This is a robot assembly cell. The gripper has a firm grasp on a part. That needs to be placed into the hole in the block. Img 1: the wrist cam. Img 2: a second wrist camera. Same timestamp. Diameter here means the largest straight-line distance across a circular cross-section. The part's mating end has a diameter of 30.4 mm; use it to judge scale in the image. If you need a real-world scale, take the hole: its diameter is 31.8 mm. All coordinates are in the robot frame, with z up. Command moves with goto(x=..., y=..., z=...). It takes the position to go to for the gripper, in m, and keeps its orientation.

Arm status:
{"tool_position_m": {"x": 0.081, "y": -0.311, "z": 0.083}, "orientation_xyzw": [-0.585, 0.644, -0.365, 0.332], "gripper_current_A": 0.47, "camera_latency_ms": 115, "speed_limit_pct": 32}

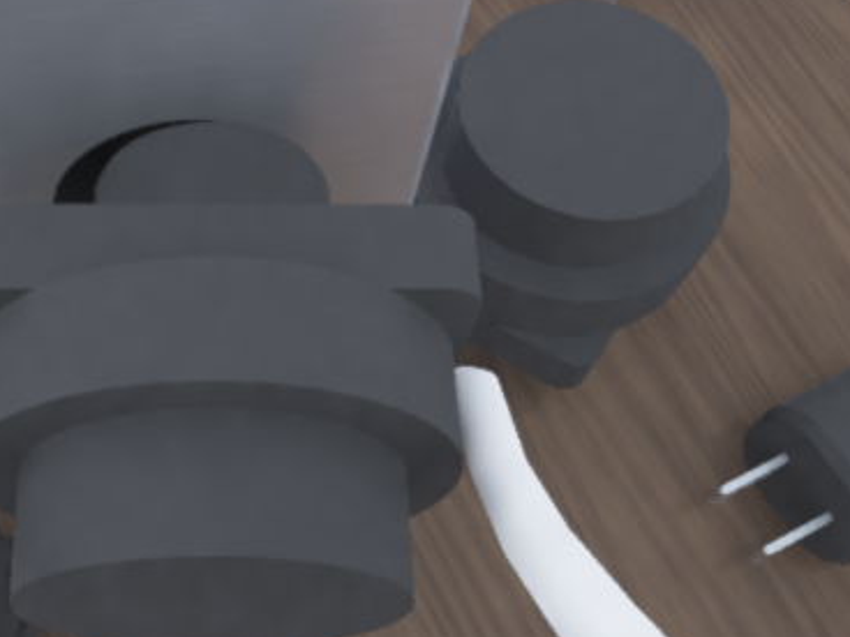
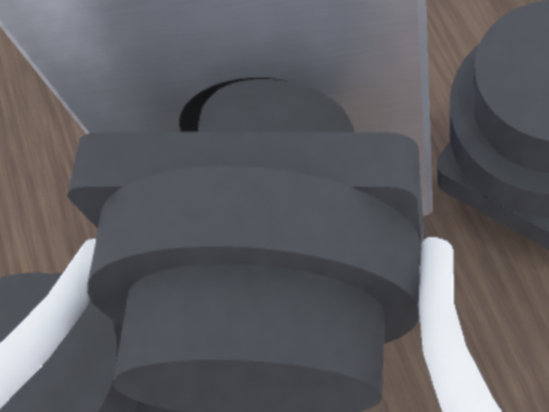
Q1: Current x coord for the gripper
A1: 0.081

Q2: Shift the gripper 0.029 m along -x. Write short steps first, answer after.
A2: Now at {"x": 0.081, "y": -0.311, "z": 0.083}
Move by {"x": -0.029, "y": 0.000, "z": 0.000}
x: 0.081 - 0.029 = 0.052
y: -0.311 + 0.000 = -0.311
z: 0.083 + 0.000 = 0.083
Final answer: goto(x=0.052, y=-0.311, z=0.083)
